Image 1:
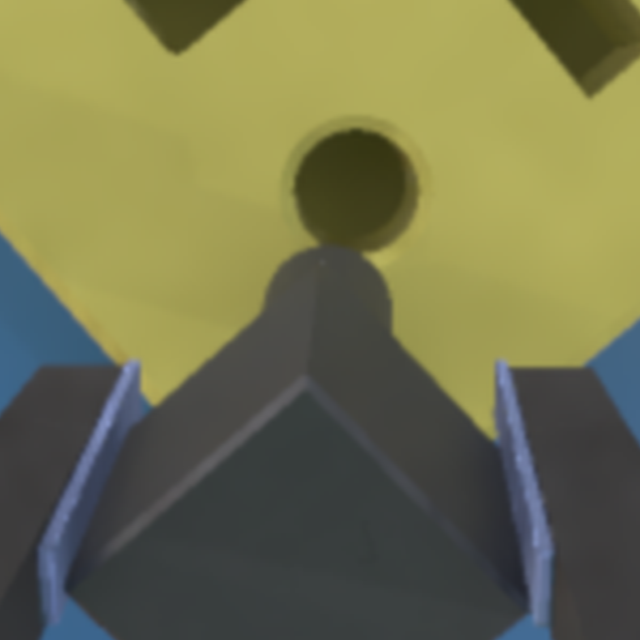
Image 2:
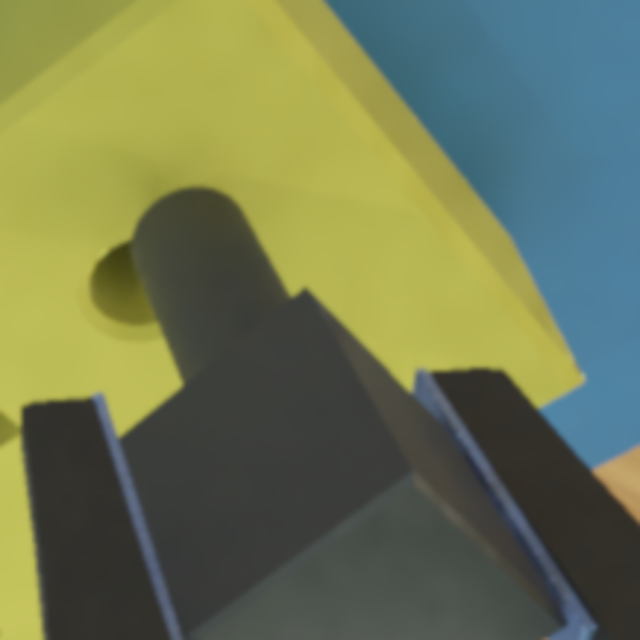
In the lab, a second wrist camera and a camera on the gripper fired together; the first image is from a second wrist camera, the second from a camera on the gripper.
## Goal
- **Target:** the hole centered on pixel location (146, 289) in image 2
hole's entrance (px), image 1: x=356, y=192
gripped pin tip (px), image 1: x=328, y=307
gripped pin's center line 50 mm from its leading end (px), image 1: x=302, y=551
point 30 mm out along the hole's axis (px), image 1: x=370, y=214
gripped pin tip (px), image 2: x=189, y=240
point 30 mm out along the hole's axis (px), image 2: x=194, y=501
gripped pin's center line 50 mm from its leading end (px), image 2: x=349, y=574
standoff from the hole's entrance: 5 mm
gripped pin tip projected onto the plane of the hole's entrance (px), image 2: x=181, y=209
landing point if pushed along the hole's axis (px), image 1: x=327, y=300

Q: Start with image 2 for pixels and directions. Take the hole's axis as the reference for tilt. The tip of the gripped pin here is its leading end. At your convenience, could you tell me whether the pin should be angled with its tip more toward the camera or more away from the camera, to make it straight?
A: Toward

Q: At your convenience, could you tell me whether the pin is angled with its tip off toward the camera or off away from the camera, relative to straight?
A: Away

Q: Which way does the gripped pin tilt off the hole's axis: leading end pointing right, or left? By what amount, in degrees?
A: left, 5°

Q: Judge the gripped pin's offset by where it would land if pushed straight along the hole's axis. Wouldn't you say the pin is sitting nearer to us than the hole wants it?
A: Yes

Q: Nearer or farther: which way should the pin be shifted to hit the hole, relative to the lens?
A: Farther
